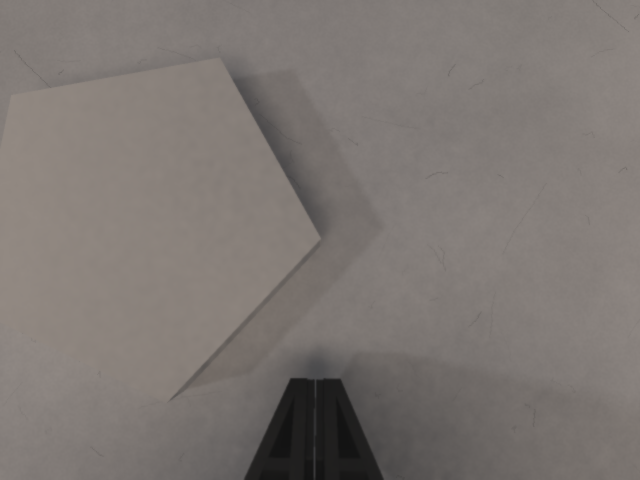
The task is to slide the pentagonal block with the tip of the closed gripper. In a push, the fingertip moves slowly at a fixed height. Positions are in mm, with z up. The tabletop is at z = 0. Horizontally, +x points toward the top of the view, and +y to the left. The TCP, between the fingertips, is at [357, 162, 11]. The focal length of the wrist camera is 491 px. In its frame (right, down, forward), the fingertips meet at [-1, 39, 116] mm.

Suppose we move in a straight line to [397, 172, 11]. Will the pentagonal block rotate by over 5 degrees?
Yes.
